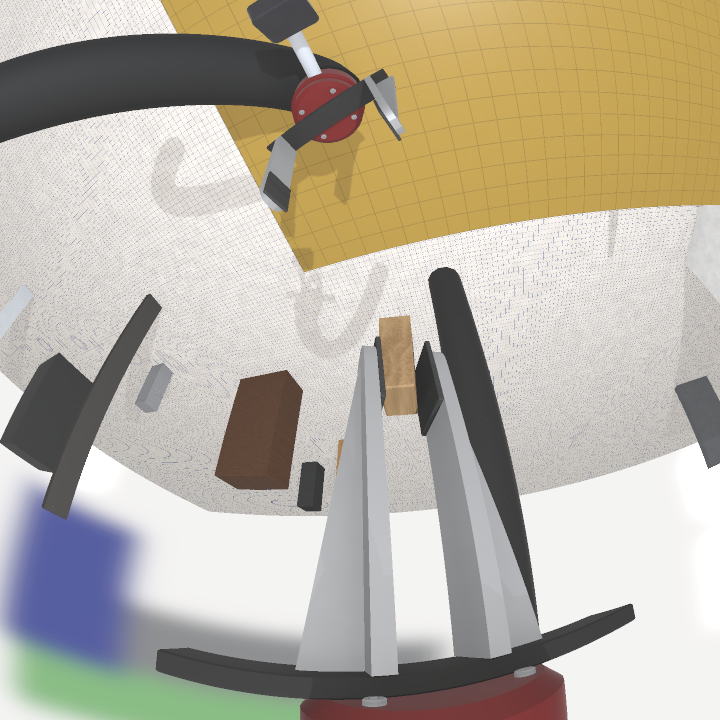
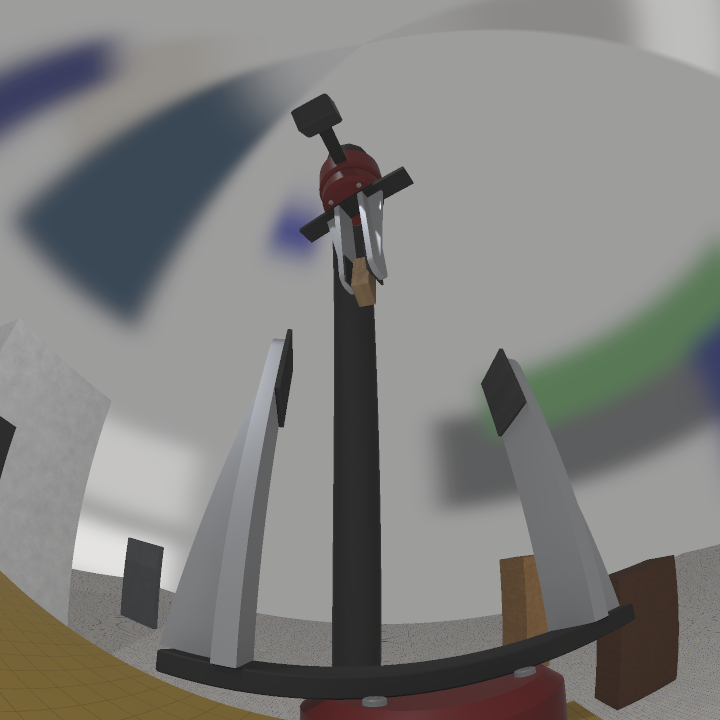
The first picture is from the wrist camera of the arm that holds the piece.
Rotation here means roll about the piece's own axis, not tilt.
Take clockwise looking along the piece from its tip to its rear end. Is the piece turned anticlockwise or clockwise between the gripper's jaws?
Clockwise
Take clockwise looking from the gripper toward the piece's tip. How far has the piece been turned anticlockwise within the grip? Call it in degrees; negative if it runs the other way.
18
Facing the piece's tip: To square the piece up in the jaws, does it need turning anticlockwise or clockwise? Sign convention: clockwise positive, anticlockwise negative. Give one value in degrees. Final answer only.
-18
